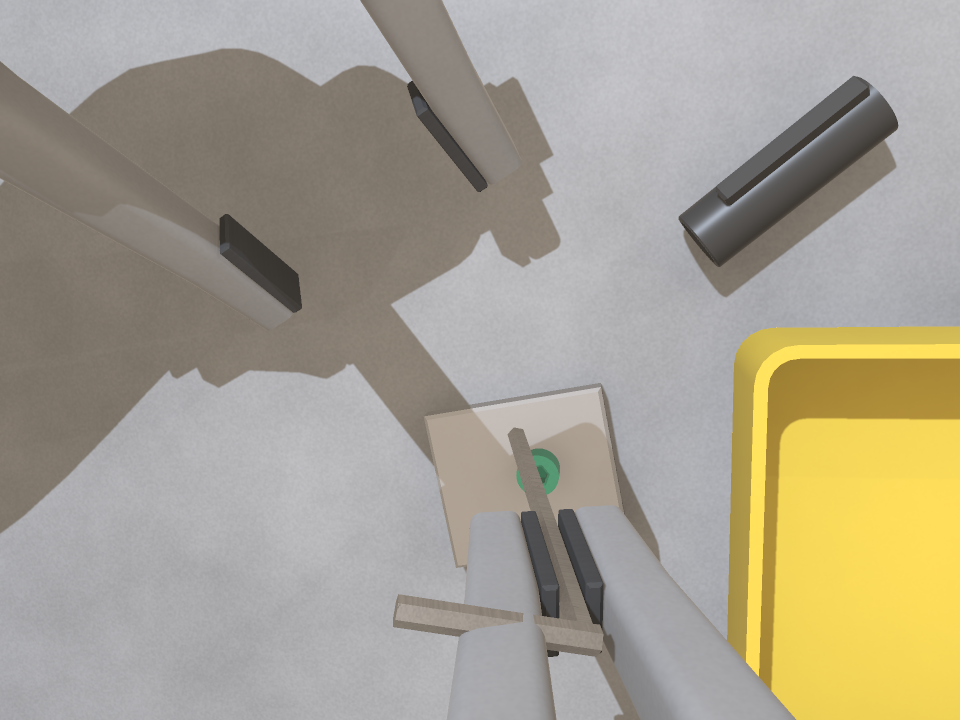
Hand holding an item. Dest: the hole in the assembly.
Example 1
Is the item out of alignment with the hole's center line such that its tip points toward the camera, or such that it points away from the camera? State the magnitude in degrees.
toward, 3°
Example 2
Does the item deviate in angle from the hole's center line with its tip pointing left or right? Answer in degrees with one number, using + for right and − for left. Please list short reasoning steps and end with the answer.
Tip at (516, 435)
50 mm back along its center line: (561, 571)
If it were straight, that would be at (479, 529)
The difference has a component of 91.0 px right
At about 7.39 px/mm, that's 91.0 / 7.39 = 12.3 mm
Its rear end leans asin(12.3 / 50) = 14° that way, so its tip points left
Answer: -14
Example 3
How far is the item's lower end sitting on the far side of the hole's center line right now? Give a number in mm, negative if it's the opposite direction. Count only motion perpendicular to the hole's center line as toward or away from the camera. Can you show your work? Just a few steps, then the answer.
Tip at (516, 435), hole at (537, 476)
Gap along the axis ≈ 10.2 mm
Pushed straight in, it lands at (521, 422)
Its miss has a component of 46.0 px toward the camera
Scale that way ≈ 4.64 px/mm
Offset = 46.0 / 4.64 = 9.9 mm
Answer: -9.9
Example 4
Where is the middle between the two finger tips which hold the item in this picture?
(546, 540)
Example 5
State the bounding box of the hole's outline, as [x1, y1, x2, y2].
[527, 467, 547, 485]
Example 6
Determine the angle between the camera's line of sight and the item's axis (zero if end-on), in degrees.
23°
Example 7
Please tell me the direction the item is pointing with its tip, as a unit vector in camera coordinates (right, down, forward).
[-0.07, -0.29, 0.95]
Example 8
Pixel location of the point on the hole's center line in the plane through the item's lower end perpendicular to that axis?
(533, 491)
